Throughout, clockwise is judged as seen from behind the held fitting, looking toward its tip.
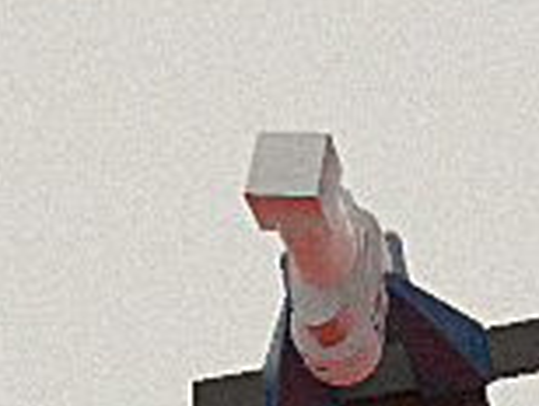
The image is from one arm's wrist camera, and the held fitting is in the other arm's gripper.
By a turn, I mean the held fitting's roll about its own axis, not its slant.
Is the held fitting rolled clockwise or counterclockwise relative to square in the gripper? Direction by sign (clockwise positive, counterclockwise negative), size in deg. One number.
-16

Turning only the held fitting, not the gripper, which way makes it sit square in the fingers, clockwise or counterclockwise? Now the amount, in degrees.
16 deg clockwise
